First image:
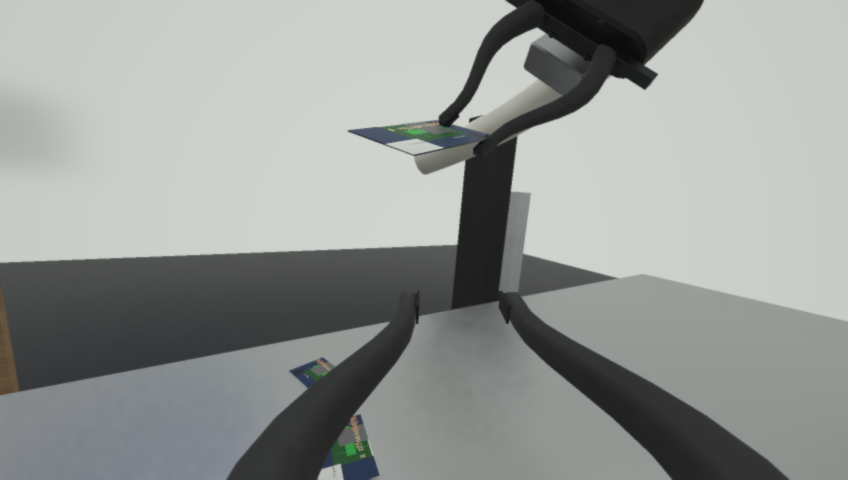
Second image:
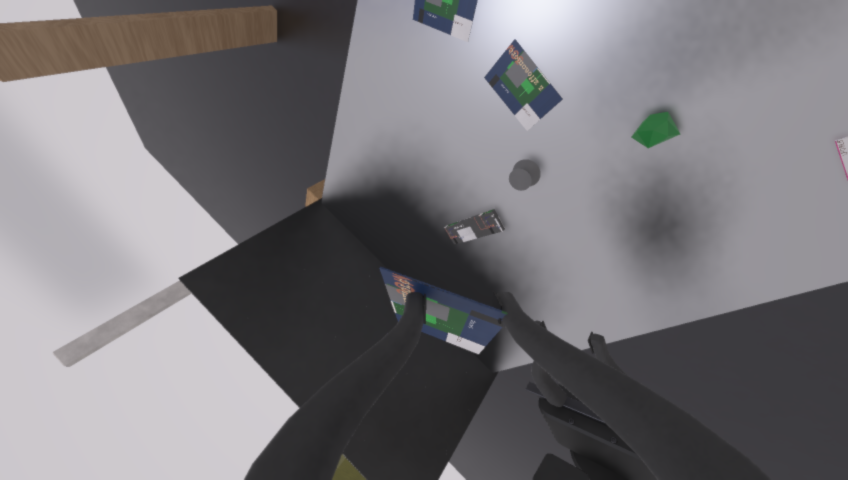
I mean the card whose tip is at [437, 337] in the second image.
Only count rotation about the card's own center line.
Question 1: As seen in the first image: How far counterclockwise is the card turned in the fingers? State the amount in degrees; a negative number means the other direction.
+21.1
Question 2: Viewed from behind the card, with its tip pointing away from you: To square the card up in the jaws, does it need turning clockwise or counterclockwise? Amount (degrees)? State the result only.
counterclockwise, 21.1°
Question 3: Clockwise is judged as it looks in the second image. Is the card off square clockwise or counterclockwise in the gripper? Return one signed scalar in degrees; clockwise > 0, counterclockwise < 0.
+21.1
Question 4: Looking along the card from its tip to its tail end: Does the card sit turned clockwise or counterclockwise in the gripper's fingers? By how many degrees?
counterclockwise, 21.1°
